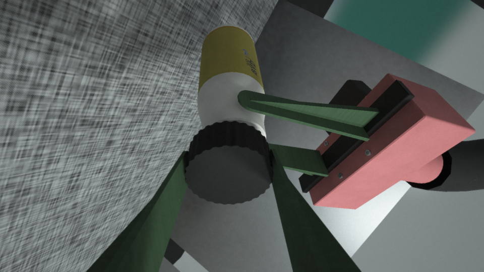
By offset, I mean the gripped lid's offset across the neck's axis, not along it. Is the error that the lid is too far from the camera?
No
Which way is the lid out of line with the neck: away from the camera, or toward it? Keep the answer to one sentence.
It is out of line toward the camera.
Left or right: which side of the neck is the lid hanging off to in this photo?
left
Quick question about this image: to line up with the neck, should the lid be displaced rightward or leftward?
It should be displaced rightward.
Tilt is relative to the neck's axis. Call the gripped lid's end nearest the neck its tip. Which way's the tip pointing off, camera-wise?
Away from the camera.
